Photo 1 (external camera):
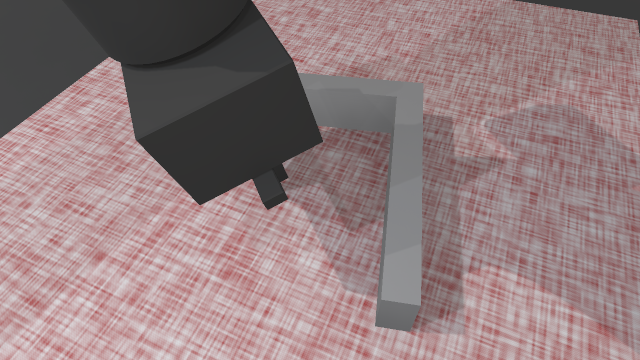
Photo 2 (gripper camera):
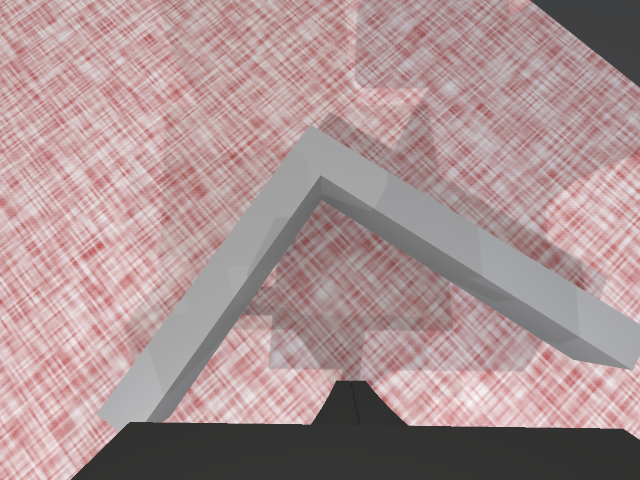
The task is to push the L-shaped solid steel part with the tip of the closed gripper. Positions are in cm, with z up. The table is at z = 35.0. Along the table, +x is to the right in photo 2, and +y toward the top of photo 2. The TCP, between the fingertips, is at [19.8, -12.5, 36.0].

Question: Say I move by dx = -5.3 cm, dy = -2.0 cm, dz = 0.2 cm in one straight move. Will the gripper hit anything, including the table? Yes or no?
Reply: No

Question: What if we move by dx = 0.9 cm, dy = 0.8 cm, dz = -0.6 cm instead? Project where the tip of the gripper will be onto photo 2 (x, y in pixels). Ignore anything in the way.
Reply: [371, 373]

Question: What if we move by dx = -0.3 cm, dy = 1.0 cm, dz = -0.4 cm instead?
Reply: [341, 368]

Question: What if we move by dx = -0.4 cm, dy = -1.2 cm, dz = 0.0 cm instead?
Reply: [342, 427]
